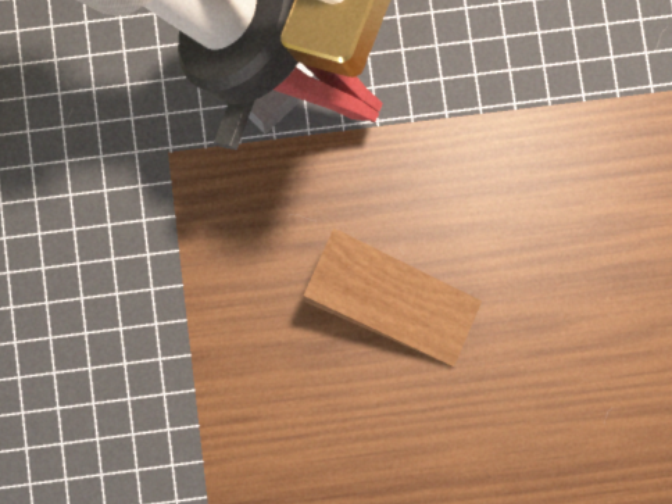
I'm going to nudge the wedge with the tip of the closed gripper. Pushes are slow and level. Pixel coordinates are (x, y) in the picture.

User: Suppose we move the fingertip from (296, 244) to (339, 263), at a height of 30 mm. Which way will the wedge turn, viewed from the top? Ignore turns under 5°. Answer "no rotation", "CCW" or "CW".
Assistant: no rotation
